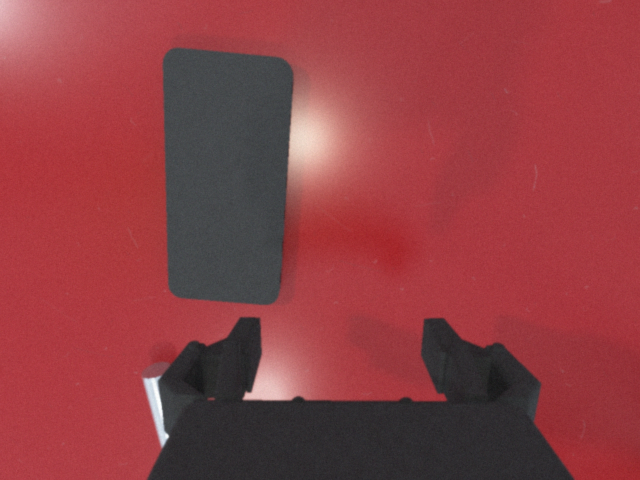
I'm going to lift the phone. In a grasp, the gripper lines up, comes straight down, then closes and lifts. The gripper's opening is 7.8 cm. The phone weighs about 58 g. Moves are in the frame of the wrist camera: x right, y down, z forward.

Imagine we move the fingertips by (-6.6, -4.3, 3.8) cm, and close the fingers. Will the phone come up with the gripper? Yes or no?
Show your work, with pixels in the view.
Open fingertips: (158, 246) and (291, 247)
Their height above the table: 0.4 cm
Way in: clear.
The fingers overlap it by 0.4 cm from their tips.
Width at the pads: 6.6 cm
Once gripped, the pads press on it about 5° from head-on.
Weight: about 58 g
Center of mass: (227, 187), 3.5 cm horizontally from the middle of where it's gripped
The pads can hold that.
Answer: Yes

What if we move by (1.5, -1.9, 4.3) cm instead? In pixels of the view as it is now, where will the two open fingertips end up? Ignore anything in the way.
(297, 286) and (428, 287)

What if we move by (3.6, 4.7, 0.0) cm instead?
(334, 433) and (495, 434)

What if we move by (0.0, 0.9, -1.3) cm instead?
(257, 363) and (429, 364)

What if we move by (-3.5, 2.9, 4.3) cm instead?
(214, 366) and (344, 367)

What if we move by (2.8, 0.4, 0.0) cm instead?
(318, 343) and (479, 344)

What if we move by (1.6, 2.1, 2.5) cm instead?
(296, 362) and (438, 363)
